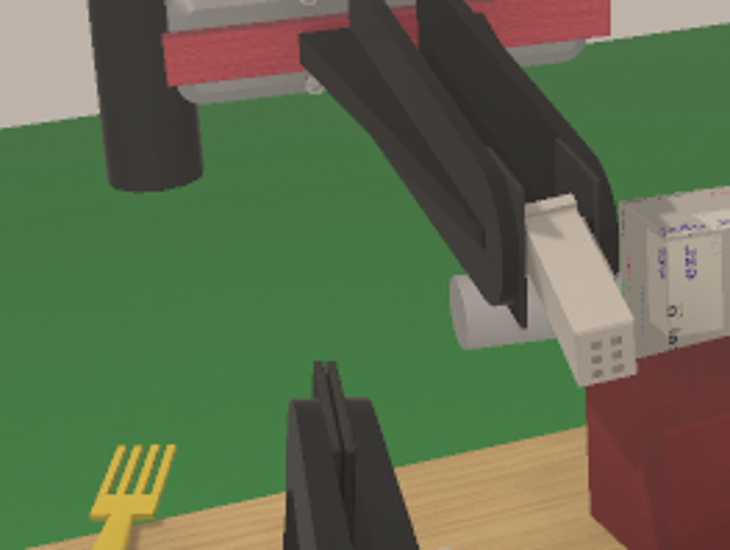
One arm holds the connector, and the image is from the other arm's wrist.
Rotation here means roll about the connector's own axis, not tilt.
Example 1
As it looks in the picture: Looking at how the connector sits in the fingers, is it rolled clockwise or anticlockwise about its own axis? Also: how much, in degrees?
8° anticlockwise

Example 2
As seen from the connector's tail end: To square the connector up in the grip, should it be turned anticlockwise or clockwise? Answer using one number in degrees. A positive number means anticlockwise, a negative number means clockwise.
8
